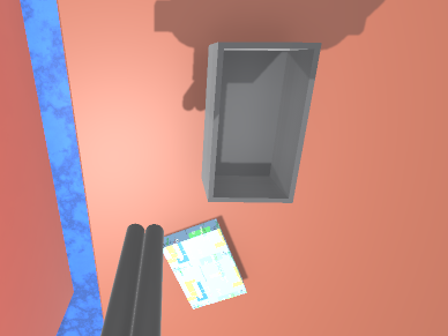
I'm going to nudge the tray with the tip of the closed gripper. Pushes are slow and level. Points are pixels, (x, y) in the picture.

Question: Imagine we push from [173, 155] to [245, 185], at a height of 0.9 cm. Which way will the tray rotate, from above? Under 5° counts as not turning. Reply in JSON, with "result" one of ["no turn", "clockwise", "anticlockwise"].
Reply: {"result": "anticlockwise"}
